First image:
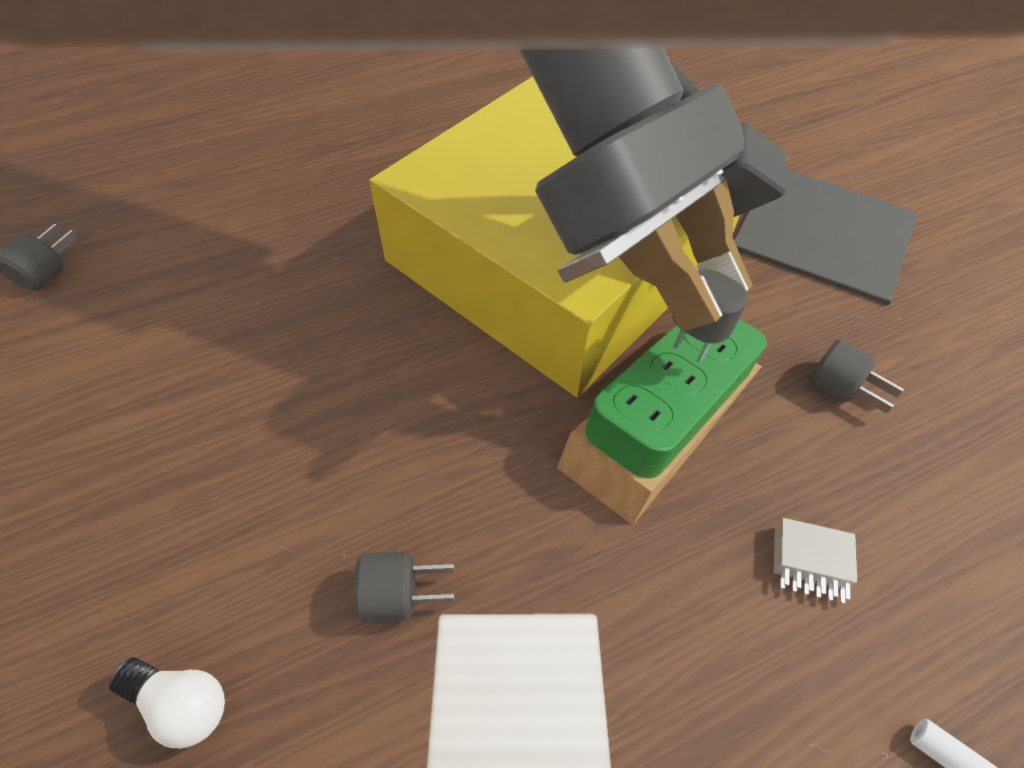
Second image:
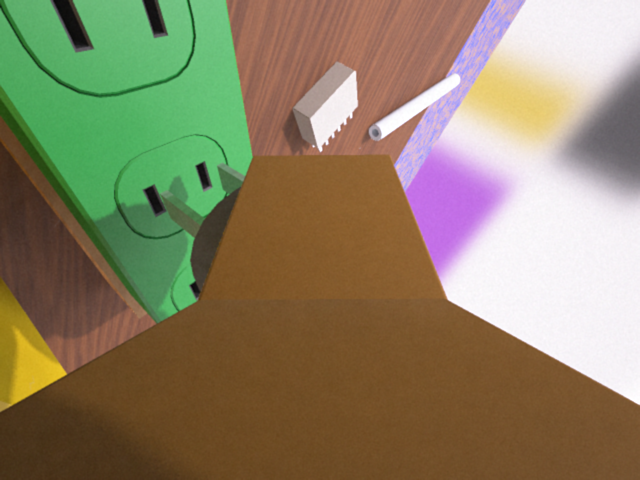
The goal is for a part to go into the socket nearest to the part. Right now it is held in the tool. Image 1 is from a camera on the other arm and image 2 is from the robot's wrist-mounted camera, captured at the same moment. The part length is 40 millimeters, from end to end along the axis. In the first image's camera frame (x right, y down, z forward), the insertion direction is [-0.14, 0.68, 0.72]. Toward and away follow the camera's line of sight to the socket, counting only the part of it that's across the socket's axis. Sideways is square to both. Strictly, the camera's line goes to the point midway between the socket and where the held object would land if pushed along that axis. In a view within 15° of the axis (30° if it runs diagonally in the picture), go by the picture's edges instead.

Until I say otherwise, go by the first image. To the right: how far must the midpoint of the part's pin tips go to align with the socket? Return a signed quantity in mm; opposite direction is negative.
-0.3
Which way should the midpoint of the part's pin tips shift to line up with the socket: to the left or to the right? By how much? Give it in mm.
left, 0.3 mm
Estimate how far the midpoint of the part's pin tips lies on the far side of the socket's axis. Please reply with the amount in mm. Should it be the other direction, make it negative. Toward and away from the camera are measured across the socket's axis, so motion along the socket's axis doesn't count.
+4.7
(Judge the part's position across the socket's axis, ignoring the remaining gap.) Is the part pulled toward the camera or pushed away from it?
pushed
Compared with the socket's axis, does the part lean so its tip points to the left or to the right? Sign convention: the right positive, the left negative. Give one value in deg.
+0.7
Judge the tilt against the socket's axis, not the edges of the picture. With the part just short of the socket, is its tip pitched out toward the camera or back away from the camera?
Back away from the camera
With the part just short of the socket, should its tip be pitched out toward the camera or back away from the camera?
Out toward the camera
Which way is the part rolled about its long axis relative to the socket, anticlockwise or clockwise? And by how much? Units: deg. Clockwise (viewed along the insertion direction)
anticlockwise, 0.8°
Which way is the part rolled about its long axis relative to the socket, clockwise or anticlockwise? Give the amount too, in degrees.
anticlockwise, 0.8°
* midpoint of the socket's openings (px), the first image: (678, 372)
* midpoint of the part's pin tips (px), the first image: (688, 352)
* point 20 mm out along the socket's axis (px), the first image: (692, 342)
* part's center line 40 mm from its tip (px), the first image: (717, 287)
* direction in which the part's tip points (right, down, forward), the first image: [-0.11, 0.66, 0.74]
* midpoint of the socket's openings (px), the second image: (180, 188)
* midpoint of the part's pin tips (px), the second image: (196, 189)
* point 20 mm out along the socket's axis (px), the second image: (235, 225)
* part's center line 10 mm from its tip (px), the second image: (227, 210)
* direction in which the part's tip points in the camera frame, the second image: [-0.76, -0.48, 0.43]
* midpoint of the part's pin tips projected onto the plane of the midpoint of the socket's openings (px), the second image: (170, 172)
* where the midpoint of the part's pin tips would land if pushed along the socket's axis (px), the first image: (682, 366)
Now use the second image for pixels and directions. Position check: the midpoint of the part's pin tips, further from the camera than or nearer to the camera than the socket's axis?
nearer
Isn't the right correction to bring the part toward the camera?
No
